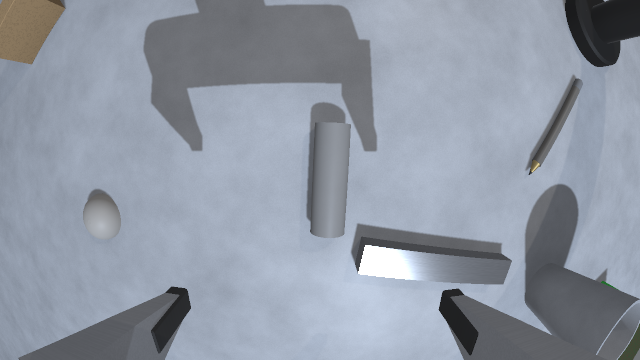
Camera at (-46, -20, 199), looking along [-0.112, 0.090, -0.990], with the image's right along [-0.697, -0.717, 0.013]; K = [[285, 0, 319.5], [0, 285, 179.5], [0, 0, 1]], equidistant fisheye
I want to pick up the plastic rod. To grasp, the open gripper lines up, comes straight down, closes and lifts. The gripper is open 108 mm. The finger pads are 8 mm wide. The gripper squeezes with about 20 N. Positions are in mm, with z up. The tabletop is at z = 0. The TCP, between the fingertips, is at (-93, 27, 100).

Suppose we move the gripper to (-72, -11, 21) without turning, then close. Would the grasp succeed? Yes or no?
No

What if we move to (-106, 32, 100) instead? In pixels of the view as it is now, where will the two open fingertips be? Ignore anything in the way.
(205, 323) and (444, 321)

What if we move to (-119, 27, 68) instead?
(248, 300) and (442, 295)
